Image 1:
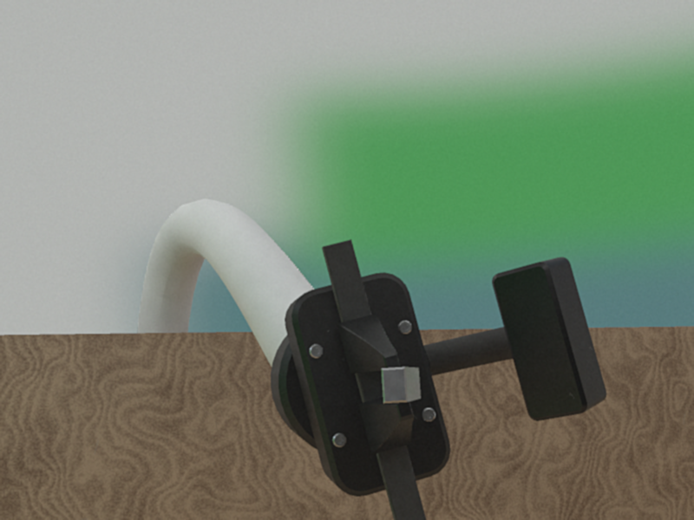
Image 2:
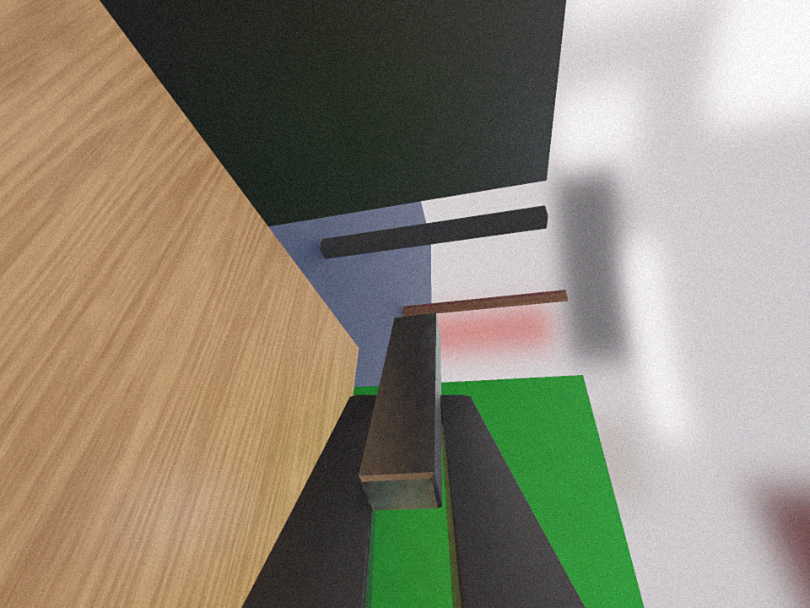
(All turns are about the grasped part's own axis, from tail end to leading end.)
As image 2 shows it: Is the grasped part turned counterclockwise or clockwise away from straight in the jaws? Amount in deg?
counterclockwise, 11°
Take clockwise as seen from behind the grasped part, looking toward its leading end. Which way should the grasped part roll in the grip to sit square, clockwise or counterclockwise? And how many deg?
clockwise, 11°
